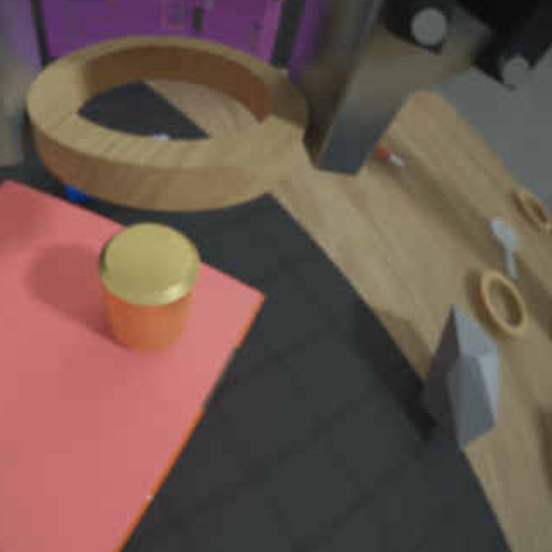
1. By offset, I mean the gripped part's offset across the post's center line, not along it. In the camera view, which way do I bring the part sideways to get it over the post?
To the left
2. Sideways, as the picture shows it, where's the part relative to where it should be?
Too far right
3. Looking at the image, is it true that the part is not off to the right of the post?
No
